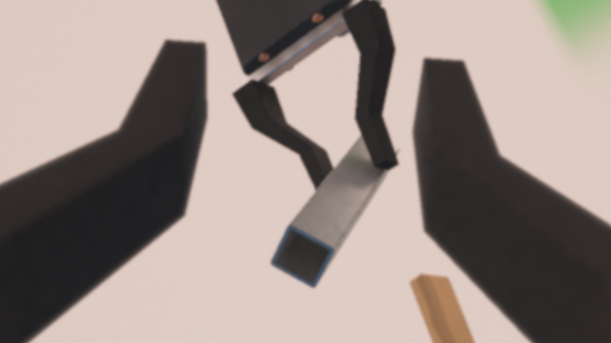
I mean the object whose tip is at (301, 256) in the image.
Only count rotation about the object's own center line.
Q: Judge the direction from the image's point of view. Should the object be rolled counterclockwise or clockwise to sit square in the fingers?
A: Clockwise
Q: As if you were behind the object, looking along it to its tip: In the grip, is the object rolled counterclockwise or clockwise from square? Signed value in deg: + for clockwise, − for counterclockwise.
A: 29
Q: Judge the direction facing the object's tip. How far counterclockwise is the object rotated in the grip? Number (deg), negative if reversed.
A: 29
